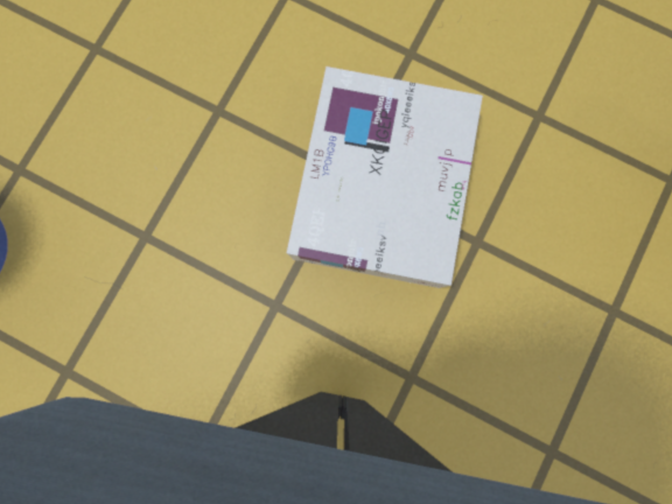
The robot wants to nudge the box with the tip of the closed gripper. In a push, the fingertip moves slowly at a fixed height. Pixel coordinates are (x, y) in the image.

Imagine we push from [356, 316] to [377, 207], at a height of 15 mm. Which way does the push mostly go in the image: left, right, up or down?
up

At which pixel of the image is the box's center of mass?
[384, 180]

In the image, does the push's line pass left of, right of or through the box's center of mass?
Through it

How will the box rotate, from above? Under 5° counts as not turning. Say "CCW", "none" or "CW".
none
